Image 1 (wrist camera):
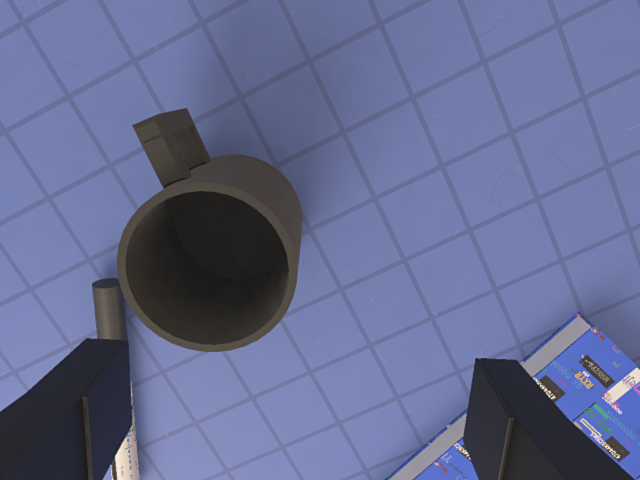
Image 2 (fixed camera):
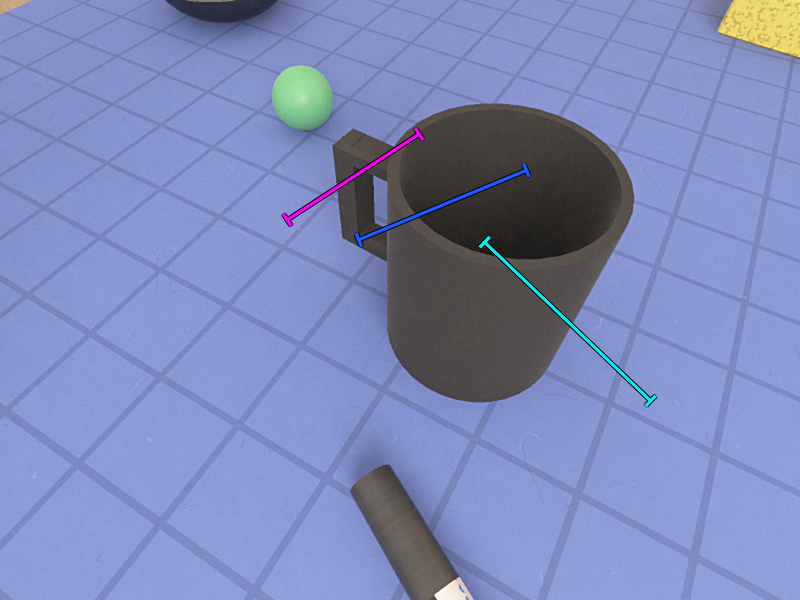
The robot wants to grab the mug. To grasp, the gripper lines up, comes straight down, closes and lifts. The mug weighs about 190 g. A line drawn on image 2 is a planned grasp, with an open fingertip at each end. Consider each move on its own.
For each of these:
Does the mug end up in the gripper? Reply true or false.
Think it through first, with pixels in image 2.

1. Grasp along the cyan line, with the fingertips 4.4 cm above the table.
Open fingertips: (484, 242) and (650, 400)
Way in: clear.
The fingers overlap it by 3.9 cm from their tips.
Width at the pads: 0.7 cm
Once gripped, the pads press on it about 10° from head-on.
Weight: about 190 g
Center of mass: (469, 265), 4.0 cm horizontally from the middle of where it's gripped
The pads can hold that.
Answer: true

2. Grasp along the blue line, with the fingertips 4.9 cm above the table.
Open fingertips: (358, 239) and (526, 170)
Way in: clear.
The fingers overlap it by 3.4 cm from their tips.
Width at the pads: 6.4 cm
Once gripped, the pads press on it about 30° from head-on.
Weight: about 190 g
Center of mass: (469, 265), 2.3 cm horizontally from the middle of where it's gripped
The pads can hold that.
Answer: true
